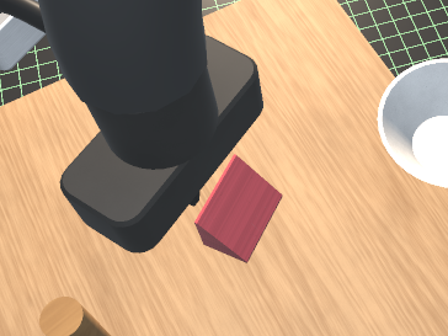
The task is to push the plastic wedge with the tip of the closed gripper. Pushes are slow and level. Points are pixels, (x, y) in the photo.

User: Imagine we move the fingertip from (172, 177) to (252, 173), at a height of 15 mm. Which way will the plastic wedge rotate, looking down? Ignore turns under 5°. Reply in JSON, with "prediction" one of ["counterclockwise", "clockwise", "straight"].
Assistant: {"prediction": "clockwise"}
